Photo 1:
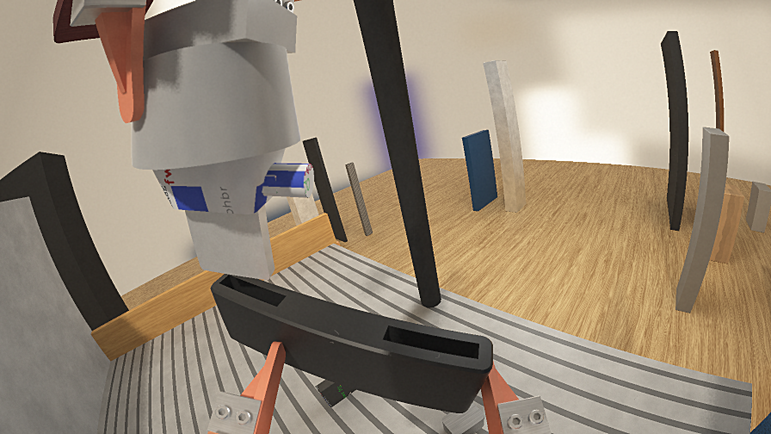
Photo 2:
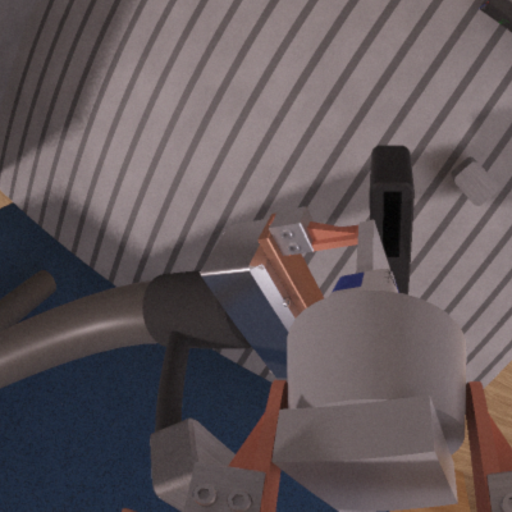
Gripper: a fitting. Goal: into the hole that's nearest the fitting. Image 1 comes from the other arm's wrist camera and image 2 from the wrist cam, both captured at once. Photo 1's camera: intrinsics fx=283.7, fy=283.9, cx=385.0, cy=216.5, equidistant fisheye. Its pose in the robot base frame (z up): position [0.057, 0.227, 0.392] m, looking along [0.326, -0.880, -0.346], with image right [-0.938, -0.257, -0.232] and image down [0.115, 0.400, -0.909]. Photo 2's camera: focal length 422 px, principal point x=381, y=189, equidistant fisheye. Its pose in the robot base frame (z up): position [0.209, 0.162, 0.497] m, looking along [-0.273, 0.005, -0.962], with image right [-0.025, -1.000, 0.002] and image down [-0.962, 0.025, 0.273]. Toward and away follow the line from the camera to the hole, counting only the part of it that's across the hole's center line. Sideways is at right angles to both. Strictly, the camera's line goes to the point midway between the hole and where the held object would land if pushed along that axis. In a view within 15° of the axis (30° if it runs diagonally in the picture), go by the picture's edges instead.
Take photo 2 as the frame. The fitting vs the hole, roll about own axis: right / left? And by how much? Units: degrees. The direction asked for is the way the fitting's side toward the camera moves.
Left, 14°
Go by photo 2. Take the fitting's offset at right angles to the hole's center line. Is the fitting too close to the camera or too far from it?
Too far
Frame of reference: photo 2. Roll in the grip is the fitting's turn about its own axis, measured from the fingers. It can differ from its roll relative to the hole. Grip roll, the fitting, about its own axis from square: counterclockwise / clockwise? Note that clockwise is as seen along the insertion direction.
Counterclockwise
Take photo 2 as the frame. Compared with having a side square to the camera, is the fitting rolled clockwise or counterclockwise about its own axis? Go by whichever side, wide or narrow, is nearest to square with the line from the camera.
Counterclockwise
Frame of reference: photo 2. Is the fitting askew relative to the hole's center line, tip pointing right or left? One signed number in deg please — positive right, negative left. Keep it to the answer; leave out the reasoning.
-1
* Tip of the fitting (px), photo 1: x=236, y=271
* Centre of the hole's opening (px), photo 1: x=250, y=289
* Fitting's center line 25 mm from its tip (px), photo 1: x=222, y=210
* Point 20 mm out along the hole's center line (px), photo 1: x=239, y=249
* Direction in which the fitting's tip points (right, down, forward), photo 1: [-0.05, 0.90, 0.43]
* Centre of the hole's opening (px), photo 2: x=391, y=226
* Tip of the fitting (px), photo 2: x=377, y=251
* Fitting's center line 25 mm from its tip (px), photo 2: x=377, y=301
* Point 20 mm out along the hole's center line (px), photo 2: x=392, y=260
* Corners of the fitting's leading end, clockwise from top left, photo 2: x=359, y=222, x=373, y=219, x=393, y=277, x=380, y=280
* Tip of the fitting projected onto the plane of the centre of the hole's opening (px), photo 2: x=377, y=228
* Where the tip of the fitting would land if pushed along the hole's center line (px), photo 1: x=244, y=298
